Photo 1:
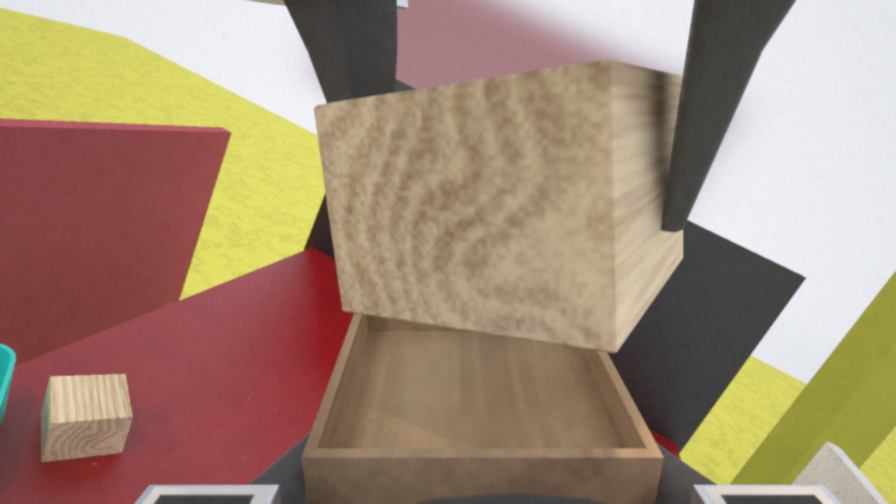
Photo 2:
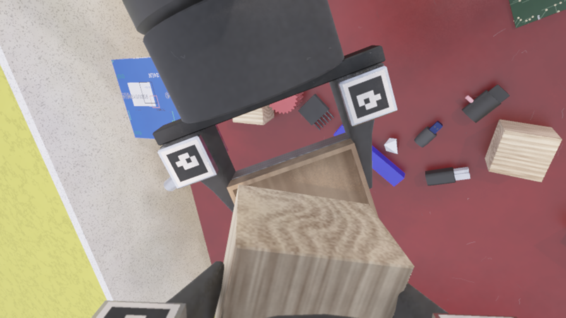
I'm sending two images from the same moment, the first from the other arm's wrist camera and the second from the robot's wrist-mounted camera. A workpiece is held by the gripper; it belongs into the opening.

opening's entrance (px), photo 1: (474, 358)
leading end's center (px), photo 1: (523, 284)
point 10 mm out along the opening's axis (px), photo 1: (474, 311)
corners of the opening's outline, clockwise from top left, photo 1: (366, 301), (572, 301), (647, 448), (316, 448)
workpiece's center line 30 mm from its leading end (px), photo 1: (513, 113)
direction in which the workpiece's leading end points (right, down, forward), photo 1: [0.09, 0.97, 0.23]
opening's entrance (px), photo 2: (311, 224)
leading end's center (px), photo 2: (290, 250)
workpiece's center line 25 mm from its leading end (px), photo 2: (301, 302)
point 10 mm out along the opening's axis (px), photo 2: (312, 236)
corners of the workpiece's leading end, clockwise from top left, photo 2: (238, 183), (368, 203), (333, 304), (217, 294)
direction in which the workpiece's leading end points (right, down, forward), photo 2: [-0.11, -0.35, 0.93]
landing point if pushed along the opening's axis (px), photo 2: (290, 229)
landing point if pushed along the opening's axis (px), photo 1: (519, 359)

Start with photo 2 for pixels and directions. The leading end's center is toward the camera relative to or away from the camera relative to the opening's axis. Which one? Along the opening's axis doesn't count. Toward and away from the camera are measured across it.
away

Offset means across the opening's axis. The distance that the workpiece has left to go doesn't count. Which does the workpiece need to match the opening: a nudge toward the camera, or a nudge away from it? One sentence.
It needs a nudge toward the camera.

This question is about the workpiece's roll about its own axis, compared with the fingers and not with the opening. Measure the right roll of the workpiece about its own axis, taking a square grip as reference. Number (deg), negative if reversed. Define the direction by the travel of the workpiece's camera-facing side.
+11

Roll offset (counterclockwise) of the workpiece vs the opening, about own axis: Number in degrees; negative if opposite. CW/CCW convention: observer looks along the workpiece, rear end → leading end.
-33

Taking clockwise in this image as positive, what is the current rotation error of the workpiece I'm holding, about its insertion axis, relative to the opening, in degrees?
+33°

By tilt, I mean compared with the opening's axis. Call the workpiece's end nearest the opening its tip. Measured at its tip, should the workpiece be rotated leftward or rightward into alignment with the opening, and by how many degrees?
Rightward, 7°

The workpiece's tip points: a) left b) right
a

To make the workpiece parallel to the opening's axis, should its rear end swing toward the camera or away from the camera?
toward

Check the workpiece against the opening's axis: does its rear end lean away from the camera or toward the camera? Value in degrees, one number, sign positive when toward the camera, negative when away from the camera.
-6
